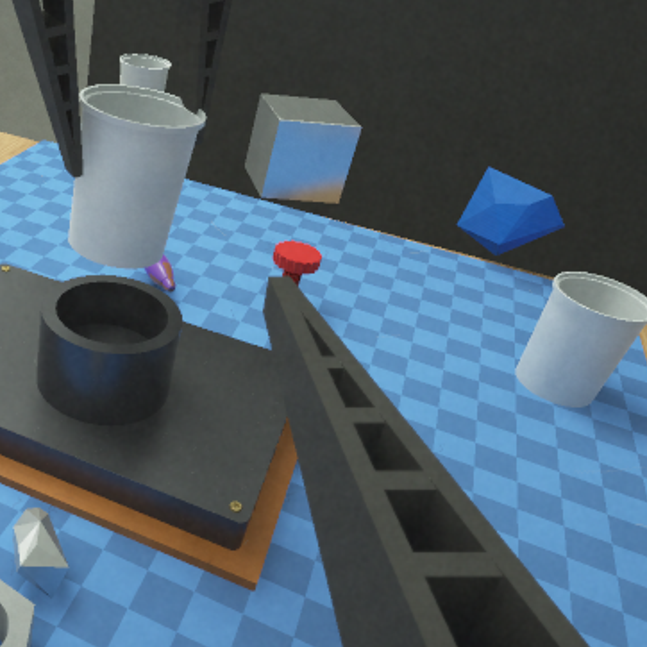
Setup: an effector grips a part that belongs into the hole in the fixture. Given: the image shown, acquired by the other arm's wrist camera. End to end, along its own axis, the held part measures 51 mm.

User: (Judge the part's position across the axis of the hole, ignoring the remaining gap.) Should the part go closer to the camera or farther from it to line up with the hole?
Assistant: Closer
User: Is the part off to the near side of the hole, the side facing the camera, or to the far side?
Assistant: far
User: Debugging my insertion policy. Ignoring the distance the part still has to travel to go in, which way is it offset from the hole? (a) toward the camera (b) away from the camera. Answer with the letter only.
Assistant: b
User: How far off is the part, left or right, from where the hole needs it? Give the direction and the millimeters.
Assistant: 2 mm left
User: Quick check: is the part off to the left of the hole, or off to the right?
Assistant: It's off to the left.
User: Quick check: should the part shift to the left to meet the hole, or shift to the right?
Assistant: It should shift to the right.
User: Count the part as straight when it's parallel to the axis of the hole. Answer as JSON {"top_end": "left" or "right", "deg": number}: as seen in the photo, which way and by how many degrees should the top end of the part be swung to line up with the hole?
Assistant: {"top_end": "left", "deg": 3}
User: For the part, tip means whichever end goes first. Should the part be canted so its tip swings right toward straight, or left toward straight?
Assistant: Right
